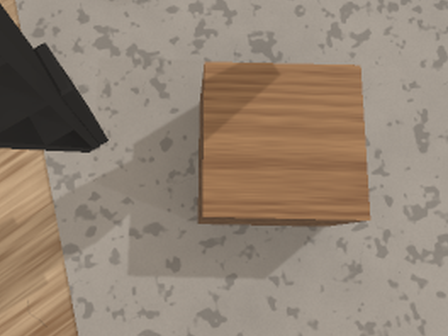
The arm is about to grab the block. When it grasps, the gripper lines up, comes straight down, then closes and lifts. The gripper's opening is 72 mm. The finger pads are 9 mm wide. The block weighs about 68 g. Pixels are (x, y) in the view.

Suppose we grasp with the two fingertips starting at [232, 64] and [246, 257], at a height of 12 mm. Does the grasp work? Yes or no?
Yes
